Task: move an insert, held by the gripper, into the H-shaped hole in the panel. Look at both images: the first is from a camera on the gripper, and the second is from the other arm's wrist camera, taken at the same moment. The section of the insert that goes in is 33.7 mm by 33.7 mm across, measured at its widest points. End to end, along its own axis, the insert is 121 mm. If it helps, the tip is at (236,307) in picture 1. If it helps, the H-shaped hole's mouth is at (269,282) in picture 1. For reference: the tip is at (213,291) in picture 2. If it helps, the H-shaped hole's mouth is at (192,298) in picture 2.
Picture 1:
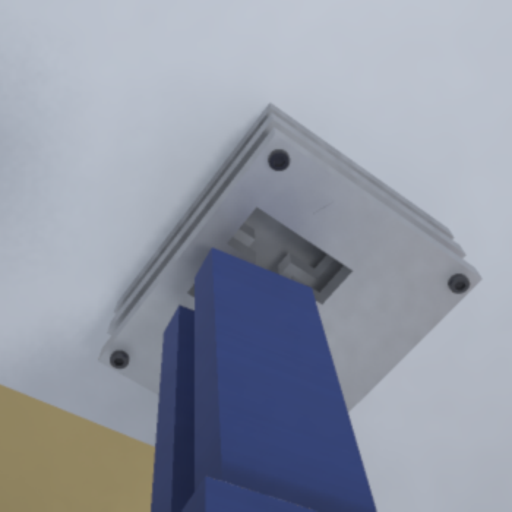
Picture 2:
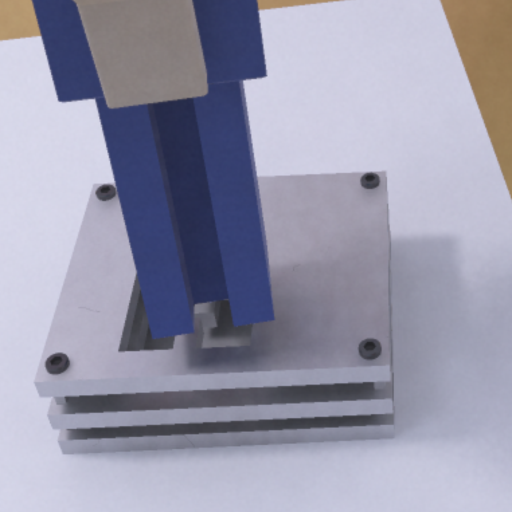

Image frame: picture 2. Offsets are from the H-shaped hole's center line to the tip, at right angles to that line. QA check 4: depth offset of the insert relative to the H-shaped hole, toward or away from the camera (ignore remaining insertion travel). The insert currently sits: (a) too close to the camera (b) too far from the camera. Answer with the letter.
a

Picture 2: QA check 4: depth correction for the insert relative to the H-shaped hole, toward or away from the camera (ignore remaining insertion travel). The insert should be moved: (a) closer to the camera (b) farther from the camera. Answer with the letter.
b

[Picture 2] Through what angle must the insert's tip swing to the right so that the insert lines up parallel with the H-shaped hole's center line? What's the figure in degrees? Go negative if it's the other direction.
1

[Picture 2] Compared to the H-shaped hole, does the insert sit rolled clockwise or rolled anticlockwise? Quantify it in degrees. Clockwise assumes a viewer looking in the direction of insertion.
9° anticlockwise

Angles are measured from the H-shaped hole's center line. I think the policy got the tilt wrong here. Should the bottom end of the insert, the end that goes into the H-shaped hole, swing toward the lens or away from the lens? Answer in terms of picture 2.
away

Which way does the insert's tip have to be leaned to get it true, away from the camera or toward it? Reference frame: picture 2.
Away

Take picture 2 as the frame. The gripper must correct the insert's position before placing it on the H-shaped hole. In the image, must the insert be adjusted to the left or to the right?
To the left

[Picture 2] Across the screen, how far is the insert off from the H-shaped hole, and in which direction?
6.2 mm to the right
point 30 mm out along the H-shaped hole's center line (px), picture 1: (273,340)
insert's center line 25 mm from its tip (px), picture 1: (242,364)
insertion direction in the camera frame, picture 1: [0.02, -0.36, 0.93]
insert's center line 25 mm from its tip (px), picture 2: (200,225)
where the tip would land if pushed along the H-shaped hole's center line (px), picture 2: (218,314)
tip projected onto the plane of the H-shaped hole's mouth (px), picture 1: (236,289)

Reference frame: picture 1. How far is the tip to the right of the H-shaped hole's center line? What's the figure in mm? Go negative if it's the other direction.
-10.4

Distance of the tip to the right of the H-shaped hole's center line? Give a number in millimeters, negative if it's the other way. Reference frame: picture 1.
-10.4
